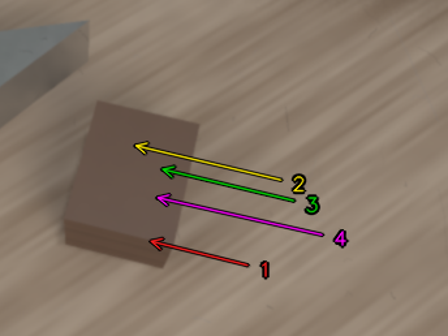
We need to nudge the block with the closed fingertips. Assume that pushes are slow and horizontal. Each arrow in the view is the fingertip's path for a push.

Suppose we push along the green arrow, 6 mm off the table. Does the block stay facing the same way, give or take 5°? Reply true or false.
false
